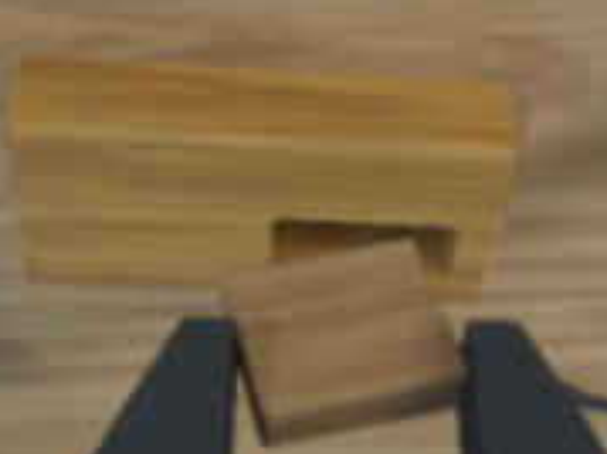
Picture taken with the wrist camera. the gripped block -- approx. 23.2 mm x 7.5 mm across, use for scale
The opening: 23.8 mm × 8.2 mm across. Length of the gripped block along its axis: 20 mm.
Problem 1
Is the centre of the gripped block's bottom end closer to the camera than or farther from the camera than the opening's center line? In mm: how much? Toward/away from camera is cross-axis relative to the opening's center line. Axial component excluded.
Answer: 7.0 mm closer

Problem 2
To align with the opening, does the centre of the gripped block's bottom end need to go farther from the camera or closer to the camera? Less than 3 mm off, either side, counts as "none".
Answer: Farther

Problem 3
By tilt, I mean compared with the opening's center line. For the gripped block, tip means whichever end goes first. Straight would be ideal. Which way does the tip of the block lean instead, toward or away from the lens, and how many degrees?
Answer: Toward the lens, 7°

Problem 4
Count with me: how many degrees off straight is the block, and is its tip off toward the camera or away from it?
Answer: 7 degrees, toward the camera.

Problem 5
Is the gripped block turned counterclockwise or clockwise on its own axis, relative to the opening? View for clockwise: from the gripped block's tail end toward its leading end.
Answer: Counterclockwise

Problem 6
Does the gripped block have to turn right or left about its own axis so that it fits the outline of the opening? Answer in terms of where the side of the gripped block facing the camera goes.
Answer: Right

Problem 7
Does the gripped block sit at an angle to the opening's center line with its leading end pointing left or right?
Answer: Left

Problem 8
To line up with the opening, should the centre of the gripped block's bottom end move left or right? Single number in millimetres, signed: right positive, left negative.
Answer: 5.9

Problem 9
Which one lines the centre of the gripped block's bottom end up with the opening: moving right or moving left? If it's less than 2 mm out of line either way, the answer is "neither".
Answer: Right

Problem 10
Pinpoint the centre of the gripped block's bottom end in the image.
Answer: (315, 273)

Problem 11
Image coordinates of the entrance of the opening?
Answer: (362, 246)

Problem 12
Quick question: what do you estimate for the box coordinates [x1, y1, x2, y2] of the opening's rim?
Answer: [269, 217, 459, 273]

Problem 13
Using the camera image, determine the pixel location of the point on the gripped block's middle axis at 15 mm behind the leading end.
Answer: (351, 373)

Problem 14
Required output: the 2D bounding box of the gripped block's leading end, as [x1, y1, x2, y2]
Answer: [224, 238, 406, 307]

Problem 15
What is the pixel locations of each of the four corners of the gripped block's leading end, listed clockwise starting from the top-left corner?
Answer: (224, 272), (406, 238), (401, 273), (225, 307)

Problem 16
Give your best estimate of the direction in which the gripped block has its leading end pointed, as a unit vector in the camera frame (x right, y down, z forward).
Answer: [-0.26, -0.79, 0.56]

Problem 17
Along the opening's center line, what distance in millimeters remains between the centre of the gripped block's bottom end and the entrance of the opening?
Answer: 12.2 mm

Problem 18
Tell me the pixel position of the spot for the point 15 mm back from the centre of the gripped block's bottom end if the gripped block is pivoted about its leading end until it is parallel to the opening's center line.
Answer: (315, 367)

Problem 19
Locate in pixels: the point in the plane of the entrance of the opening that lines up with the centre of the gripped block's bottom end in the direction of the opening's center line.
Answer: (315, 206)

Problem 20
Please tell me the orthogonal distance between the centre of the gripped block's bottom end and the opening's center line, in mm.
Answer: 9.1
